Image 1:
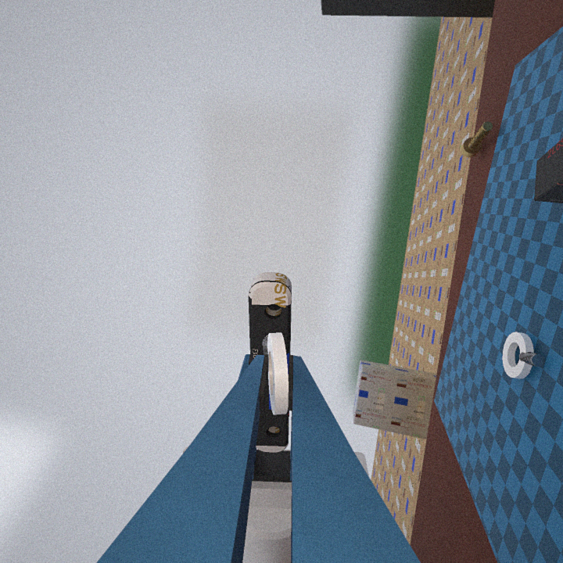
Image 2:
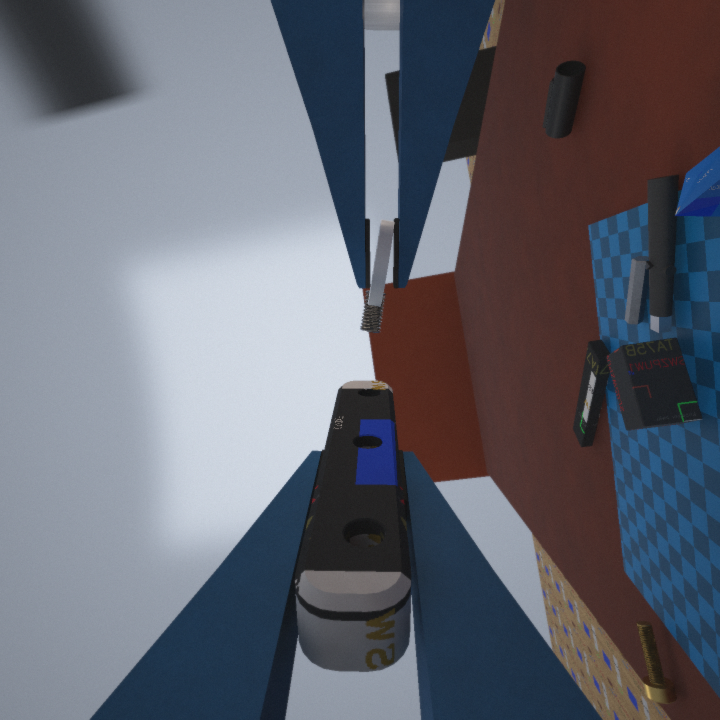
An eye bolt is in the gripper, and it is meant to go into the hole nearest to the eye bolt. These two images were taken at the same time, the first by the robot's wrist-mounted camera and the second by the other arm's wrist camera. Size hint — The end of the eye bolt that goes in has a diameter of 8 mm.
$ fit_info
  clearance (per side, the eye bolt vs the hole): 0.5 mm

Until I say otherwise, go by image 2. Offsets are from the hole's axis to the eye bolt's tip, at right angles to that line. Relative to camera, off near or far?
Near

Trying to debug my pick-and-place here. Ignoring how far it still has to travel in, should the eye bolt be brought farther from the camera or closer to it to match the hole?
Farther

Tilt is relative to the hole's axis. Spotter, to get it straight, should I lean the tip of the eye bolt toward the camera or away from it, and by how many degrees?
Away from the camera, 4°

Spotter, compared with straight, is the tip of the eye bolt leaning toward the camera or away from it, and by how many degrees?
Toward the camera, 4°

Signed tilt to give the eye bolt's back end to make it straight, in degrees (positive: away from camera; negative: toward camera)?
-4°

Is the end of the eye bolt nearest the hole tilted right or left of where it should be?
left

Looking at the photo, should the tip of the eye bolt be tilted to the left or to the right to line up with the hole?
To the right.

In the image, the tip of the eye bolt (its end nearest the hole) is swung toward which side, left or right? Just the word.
left
